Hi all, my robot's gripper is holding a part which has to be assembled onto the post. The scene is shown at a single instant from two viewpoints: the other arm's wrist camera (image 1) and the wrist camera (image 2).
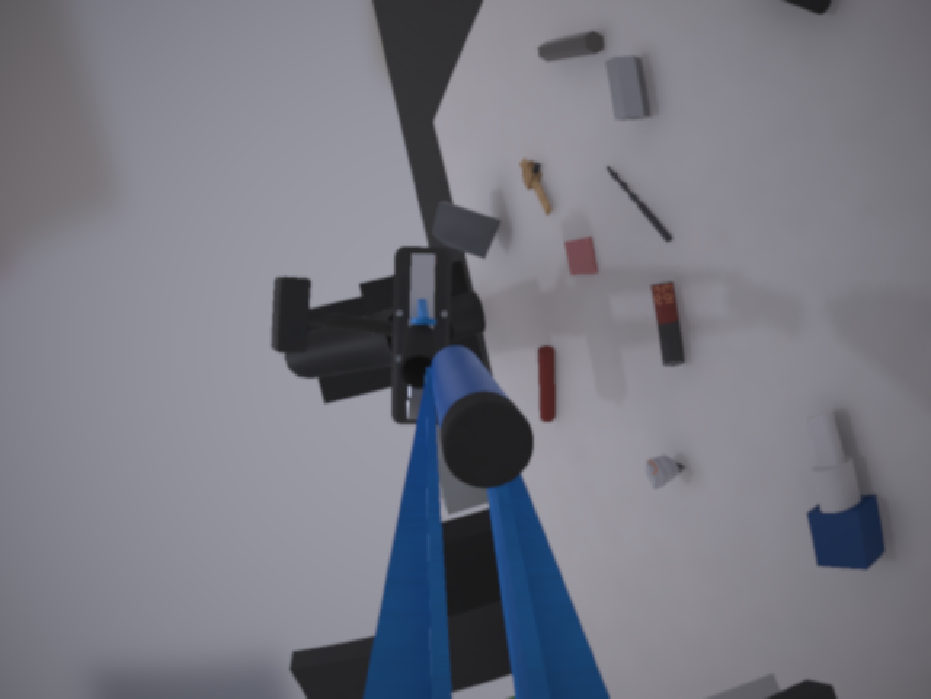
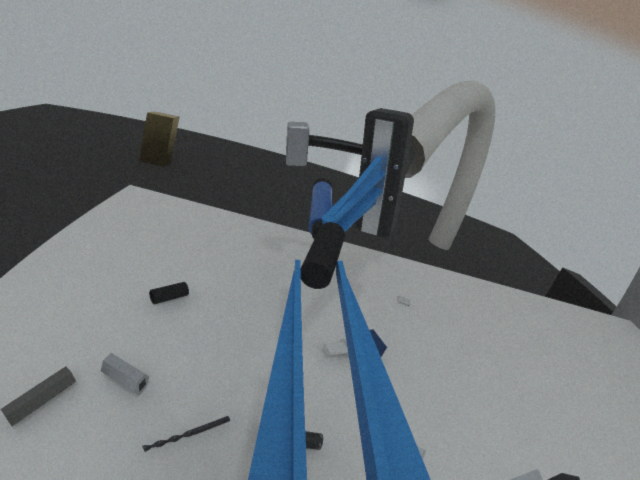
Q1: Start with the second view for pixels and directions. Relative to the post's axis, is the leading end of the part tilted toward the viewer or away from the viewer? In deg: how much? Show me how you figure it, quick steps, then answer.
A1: Leading end at (331, 233)
30 mm back along its center line: (320, 262)
If it were straight, that would be at (332, 263)
The difference has a component of 0.1 px toward the viewer
At about 1.56 px/mm, that's 0.1 / 1.56 = 0.1 mm
Its rear end leans asin(0.1 / 30) = 0° that way
Answer: 0°
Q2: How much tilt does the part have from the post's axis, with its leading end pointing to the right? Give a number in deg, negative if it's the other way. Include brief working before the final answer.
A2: Leading end at (331, 233)
30 mm back along its center line: (320, 262)
If it were straight, that would be at (332, 263)
The difference has a component of 11.6 px to the left
At about 1.92 px/mm, that's 11.6 / 1.92 = 6.0 mm
Its rear end leans asin(6.0 / 30) = 12° that way, so its leading end points to the right
Answer: 12
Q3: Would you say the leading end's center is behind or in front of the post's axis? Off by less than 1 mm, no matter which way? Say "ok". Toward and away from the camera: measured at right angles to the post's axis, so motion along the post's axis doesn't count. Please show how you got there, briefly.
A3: Leading end at (331, 233), post at (320, 239)
Gap along the axis ≈ 13.0 mm
Pushed straight on, it lands at (331, 223)
Its miss has a component of 15.9 px toward the viewer
Scale that way ≈ 1.35 px/mm
Offset = 15.9 / 1.35 = 11.8 mm
Answer: in front
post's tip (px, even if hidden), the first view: (452, 362)
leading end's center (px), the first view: (419, 371)
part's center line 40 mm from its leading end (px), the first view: (420, 340)
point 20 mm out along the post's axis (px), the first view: (448, 354)
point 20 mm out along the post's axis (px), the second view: (319, 256)
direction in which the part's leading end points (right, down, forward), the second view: [0.24, -0.50, 0.83]
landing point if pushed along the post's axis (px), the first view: (419, 378)
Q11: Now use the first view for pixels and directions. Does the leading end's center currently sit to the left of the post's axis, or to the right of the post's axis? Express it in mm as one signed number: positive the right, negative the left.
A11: -12.4
